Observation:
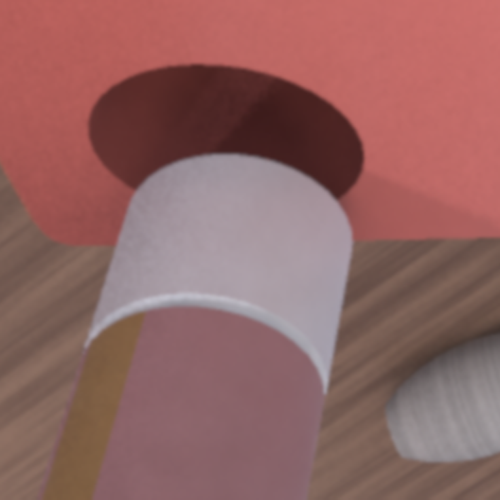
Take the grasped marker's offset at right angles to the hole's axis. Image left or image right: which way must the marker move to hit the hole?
Image left
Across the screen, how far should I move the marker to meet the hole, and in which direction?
2.1 mm to the left
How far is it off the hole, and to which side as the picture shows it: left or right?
2.1 mm to the right
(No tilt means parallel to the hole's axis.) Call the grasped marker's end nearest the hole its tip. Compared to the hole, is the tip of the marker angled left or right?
Right.
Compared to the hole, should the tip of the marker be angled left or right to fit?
Left.
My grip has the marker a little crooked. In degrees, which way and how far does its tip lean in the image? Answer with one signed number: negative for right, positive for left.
-2°
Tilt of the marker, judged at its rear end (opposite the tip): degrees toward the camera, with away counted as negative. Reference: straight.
11°
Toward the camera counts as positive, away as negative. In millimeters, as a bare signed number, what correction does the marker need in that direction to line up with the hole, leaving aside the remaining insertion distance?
5.3
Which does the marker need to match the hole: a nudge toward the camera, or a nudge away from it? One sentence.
It needs a nudge toward the camera.
